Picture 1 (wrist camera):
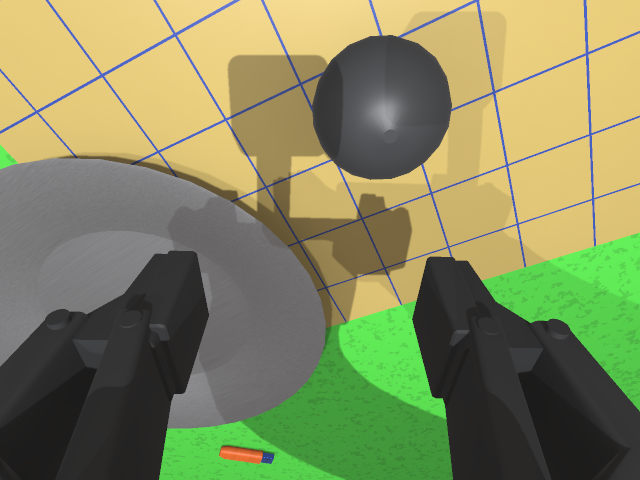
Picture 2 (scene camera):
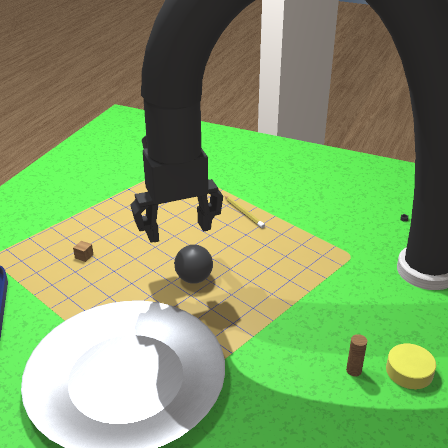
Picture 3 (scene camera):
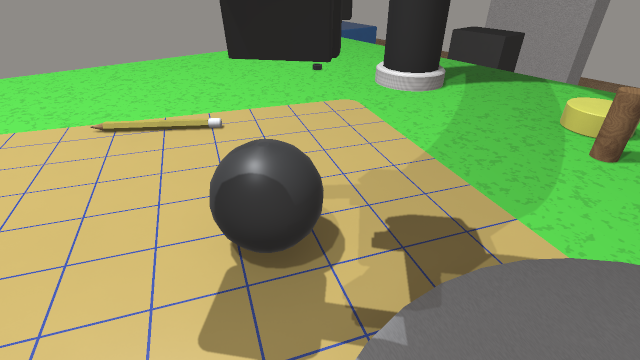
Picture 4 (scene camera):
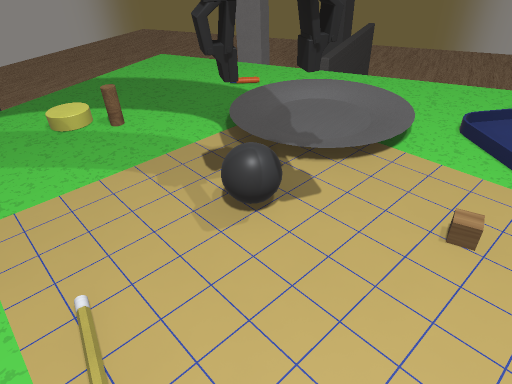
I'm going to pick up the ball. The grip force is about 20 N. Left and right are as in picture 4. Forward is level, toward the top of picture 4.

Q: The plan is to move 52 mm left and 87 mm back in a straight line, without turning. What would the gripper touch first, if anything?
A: Nothing
